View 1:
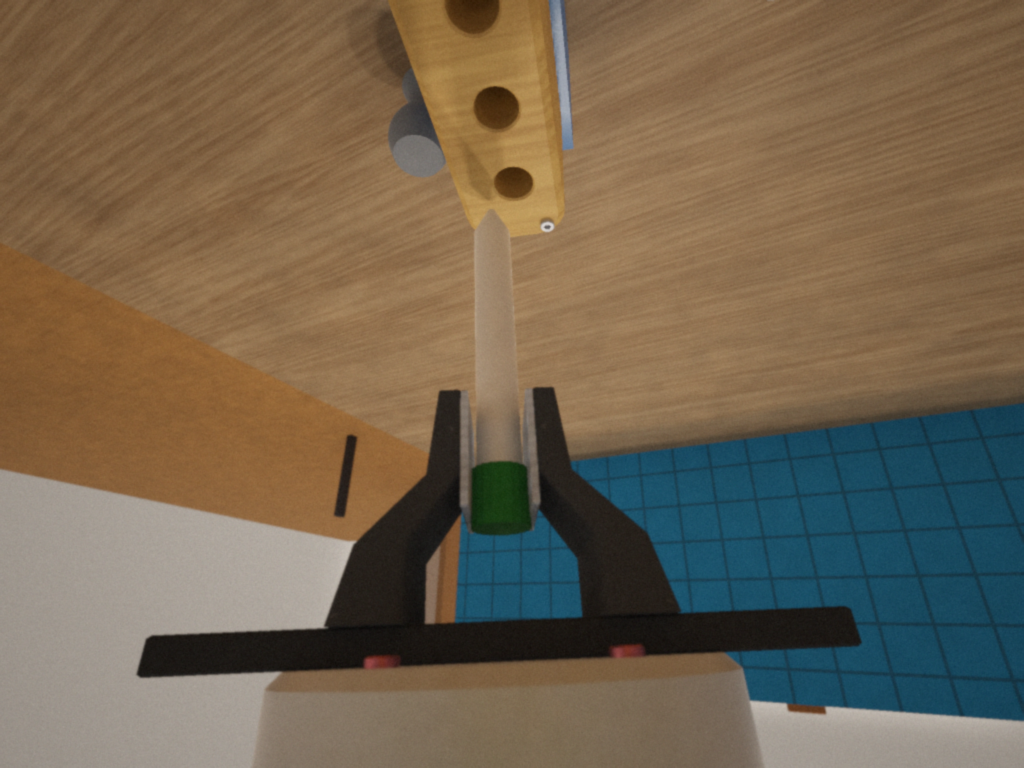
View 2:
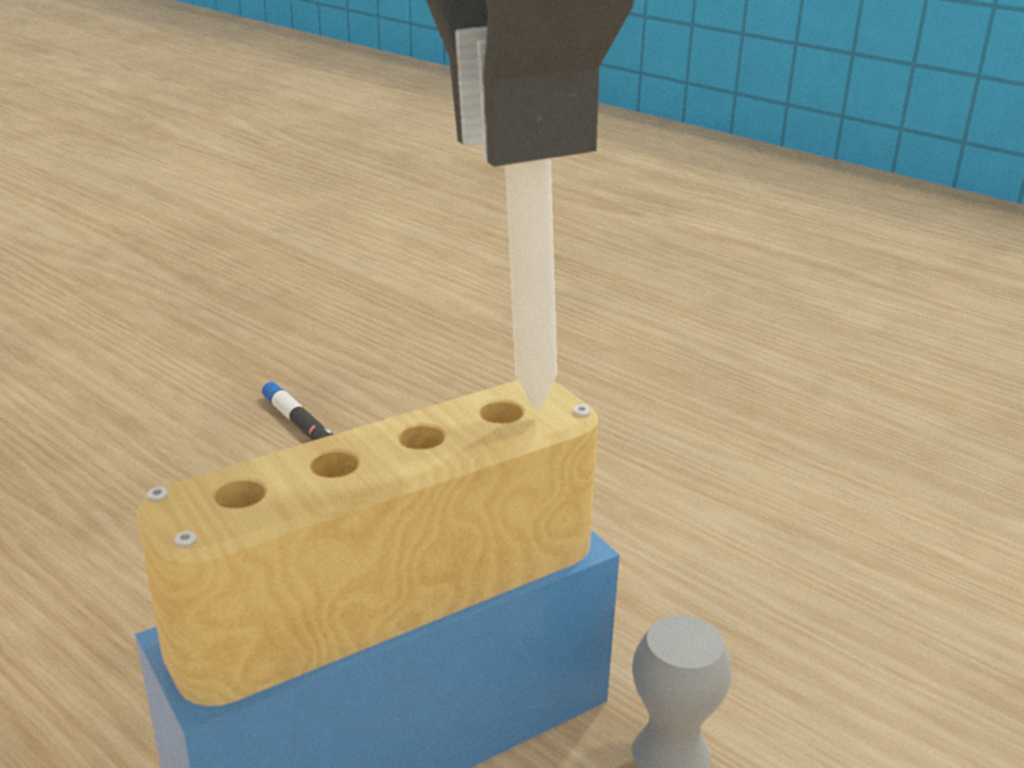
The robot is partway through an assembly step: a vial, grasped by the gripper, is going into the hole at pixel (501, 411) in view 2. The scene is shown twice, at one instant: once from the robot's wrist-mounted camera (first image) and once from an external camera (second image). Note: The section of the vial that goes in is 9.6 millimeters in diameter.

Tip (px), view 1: (491, 212)
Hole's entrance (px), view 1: (513, 184)
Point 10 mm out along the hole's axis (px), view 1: (512, 212)
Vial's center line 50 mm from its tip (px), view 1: (496, 366)
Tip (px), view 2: (537, 406)
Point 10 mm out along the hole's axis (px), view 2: (501, 374)
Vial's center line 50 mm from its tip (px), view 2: (529, 201)
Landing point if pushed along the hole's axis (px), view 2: (537, 418)
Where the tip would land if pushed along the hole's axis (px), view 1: (491, 203)
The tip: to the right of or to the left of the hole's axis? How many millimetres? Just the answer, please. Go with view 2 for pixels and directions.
Right, 9 mm
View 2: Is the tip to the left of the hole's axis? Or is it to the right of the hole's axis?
Right
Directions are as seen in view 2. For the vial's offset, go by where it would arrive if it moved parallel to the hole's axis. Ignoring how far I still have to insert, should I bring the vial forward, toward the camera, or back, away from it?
I should bring it back.
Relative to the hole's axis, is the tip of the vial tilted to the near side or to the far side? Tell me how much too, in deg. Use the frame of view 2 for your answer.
Near side, 2°
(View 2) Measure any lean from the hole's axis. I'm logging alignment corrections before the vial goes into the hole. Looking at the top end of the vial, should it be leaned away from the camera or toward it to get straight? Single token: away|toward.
toward
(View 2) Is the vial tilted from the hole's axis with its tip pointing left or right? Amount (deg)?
Right, 4°
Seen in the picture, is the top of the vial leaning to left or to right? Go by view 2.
left
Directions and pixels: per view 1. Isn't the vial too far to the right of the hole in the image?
No
